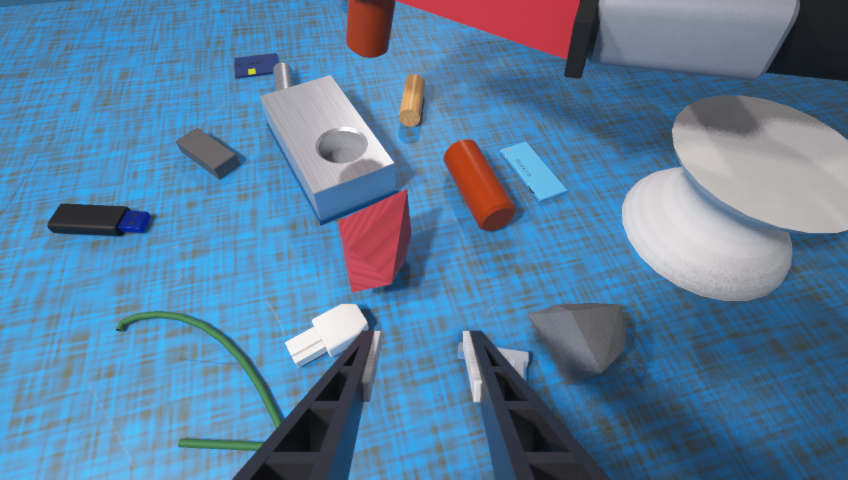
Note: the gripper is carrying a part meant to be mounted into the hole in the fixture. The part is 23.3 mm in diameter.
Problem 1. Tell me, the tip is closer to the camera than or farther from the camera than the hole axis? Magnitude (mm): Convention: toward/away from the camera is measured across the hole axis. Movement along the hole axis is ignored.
Farther, 31 mm

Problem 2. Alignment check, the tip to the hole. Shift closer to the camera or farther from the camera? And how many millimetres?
Closer, 31 mm

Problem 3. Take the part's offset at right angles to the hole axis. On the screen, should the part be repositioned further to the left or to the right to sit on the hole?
It should be repositioned further to the left.

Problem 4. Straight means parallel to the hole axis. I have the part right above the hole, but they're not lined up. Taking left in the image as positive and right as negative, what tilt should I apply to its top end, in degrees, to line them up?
10°
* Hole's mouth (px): (341, 144)
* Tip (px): (367, 46)
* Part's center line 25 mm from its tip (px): (371, 2)
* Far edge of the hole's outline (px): (340, 128)
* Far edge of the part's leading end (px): (365, 35)
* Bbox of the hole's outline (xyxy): [318, 128, 365, 161]
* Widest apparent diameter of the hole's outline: 47 px
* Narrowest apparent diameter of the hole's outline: 32 px
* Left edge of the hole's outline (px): (318, 146)
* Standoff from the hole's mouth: 41 mm
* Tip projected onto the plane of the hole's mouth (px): (372, 107)
